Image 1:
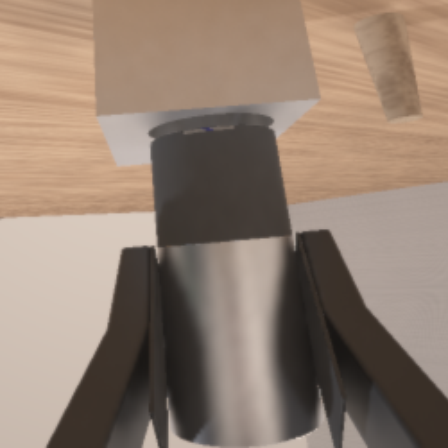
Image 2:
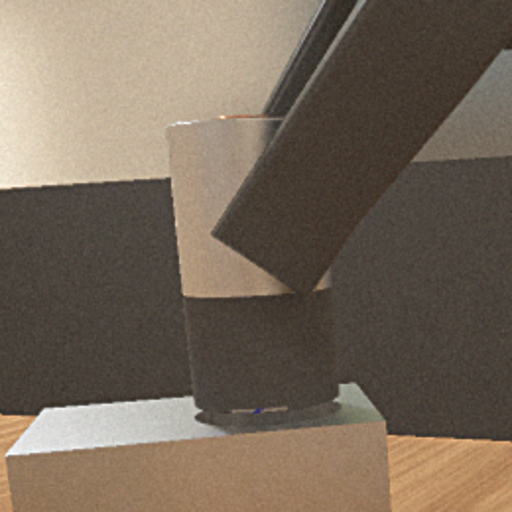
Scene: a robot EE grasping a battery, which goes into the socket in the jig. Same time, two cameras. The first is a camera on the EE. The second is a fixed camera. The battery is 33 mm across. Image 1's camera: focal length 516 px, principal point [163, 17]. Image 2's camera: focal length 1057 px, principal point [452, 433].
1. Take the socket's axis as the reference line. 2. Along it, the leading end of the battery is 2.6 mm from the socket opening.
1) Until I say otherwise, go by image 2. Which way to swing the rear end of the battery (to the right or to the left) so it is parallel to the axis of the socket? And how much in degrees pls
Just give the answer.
0°
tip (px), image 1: [212, 138]
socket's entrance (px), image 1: [210, 128]
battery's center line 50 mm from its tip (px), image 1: [238, 361]
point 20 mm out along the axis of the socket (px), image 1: [220, 208]
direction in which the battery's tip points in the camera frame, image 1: [-0.08, -0.91, 0.41]
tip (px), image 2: [268, 399]
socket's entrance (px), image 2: [269, 410]
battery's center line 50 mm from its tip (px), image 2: [248, 175]
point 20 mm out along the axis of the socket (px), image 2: [261, 324]
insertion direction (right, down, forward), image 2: [0.05, 0.97, 0.22]
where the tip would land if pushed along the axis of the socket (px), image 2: [269, 410]
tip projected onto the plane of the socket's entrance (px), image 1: [210, 128]
